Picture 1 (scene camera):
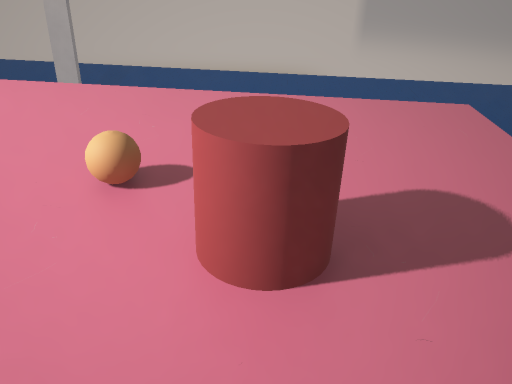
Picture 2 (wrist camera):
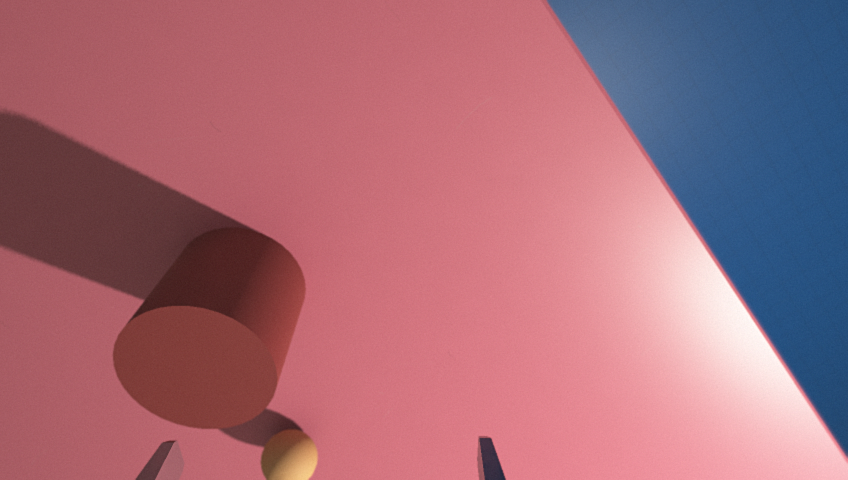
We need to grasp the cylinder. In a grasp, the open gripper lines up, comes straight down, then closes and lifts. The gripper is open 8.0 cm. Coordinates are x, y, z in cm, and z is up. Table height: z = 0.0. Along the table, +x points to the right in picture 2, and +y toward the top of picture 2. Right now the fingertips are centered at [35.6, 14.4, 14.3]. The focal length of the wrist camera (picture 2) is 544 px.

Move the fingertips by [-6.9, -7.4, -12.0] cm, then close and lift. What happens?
It slips out as the fingers close.

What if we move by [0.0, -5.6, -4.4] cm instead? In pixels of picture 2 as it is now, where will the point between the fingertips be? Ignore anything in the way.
[357, 458]

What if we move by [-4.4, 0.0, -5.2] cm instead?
[224, 331]

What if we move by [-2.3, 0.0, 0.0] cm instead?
[242, 450]

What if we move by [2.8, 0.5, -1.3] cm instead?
[433, 401]

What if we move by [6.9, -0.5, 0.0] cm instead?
[581, 458]

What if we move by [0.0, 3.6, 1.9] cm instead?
[302, 401]
